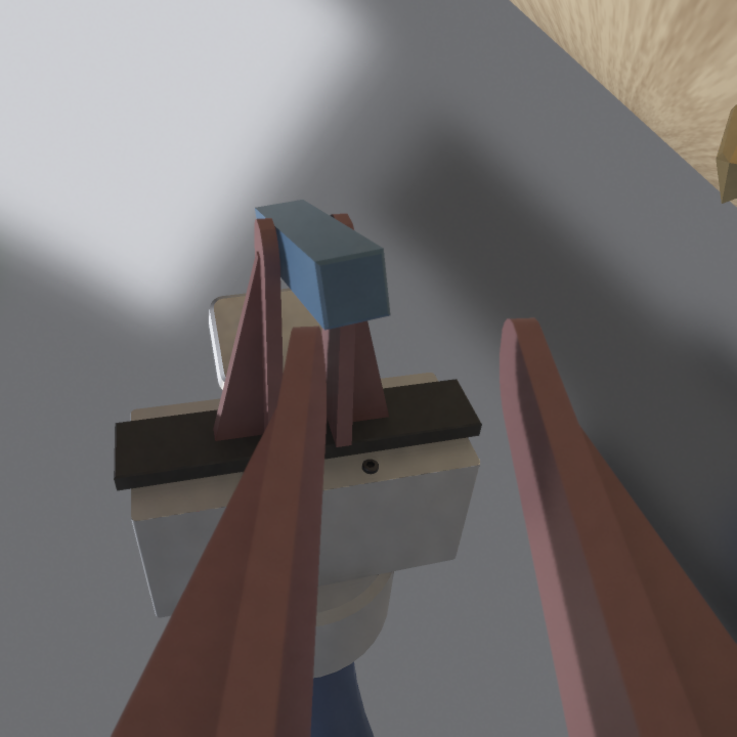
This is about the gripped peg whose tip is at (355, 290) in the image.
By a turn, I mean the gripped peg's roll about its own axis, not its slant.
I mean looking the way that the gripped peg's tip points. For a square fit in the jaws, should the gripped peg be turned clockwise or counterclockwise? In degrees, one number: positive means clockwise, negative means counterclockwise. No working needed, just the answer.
-6
